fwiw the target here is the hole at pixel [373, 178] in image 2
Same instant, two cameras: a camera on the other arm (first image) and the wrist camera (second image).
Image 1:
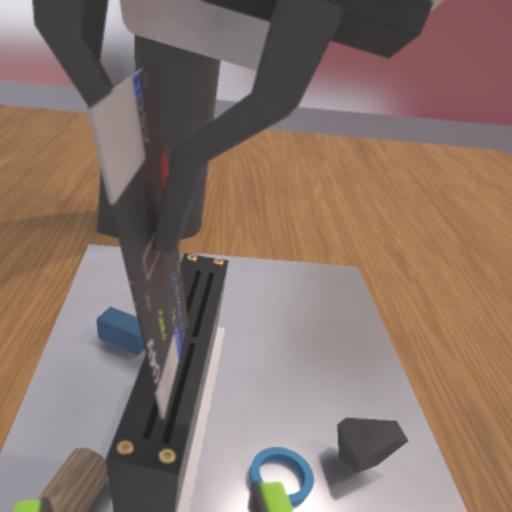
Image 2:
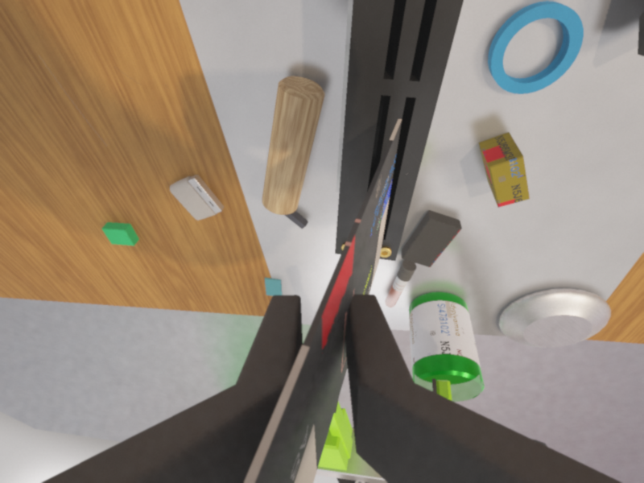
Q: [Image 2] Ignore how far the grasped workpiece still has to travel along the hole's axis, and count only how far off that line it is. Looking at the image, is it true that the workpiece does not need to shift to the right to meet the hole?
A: Yes
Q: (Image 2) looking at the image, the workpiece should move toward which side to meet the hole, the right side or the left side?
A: the left side
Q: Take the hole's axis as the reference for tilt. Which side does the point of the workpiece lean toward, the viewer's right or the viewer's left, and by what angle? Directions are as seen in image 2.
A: The viewer's right, 11°
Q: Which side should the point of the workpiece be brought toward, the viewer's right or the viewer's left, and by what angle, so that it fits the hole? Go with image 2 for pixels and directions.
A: The viewer's left, 11°
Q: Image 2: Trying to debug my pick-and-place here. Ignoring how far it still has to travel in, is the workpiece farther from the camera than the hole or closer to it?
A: Farther
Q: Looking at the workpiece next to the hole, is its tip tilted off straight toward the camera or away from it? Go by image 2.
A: Its tip is tilted off away from the camera.
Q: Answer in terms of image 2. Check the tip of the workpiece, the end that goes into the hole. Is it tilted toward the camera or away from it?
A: Away from it
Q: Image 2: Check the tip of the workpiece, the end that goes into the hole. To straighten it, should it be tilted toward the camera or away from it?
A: Toward the camera
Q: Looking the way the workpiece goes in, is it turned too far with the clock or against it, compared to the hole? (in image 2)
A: Against it
